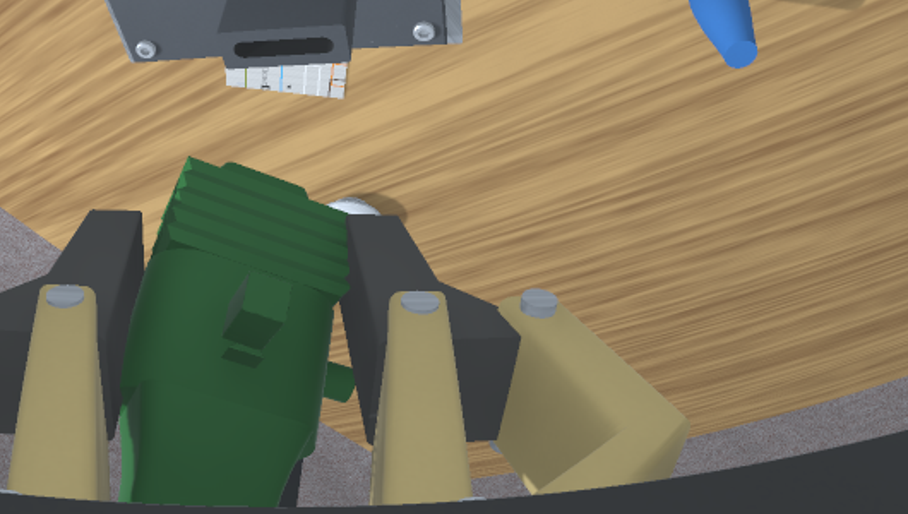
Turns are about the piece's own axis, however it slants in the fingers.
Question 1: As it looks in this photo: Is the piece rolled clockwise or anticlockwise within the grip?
Clockwise
